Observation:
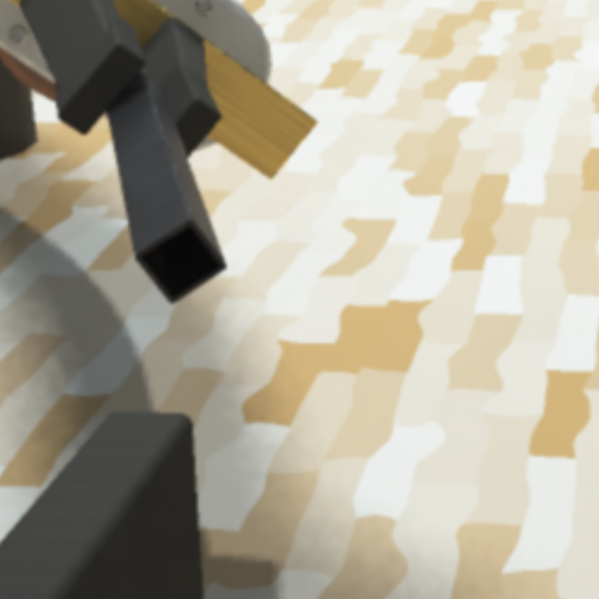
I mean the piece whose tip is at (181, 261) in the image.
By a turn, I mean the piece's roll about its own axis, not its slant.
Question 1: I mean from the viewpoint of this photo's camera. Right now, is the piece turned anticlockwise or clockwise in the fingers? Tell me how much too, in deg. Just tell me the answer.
clockwise, 19.0°
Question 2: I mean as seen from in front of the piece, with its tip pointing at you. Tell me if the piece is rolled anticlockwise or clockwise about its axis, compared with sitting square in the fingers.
clockwise
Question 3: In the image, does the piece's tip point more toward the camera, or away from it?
toward
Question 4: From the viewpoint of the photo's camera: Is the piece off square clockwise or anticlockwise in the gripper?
clockwise
